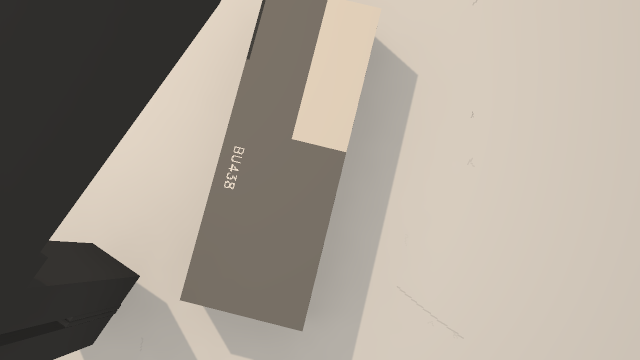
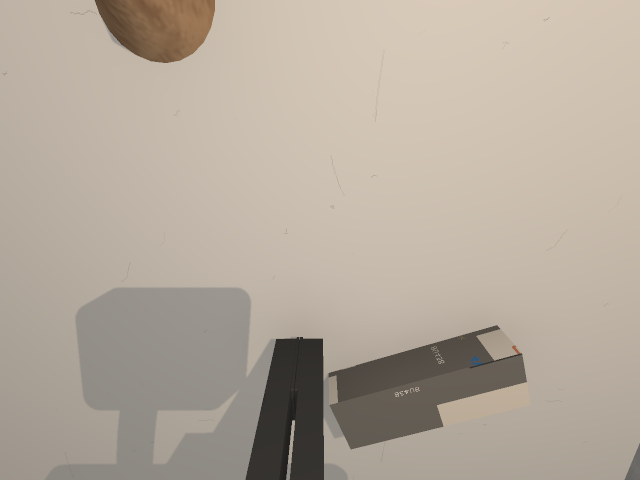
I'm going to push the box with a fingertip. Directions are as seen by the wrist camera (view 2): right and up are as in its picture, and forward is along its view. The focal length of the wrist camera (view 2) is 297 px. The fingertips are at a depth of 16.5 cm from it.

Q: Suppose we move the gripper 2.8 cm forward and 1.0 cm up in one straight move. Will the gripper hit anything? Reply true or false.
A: true

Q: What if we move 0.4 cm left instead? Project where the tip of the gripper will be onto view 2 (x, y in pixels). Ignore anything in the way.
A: (293, 350)

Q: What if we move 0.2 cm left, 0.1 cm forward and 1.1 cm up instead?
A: (297, 330)

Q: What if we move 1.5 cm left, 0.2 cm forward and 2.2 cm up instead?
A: (273, 310)
